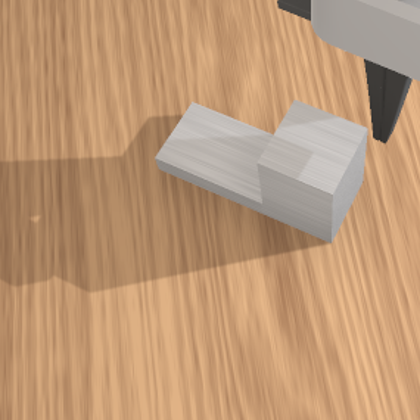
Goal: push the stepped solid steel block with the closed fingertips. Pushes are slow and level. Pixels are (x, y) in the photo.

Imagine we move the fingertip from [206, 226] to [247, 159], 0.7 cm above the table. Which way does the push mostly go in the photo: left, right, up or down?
up

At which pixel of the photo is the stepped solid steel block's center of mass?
[289, 168]

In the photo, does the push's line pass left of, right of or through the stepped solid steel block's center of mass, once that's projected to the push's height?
Left of it

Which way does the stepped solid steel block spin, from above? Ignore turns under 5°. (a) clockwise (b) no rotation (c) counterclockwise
a
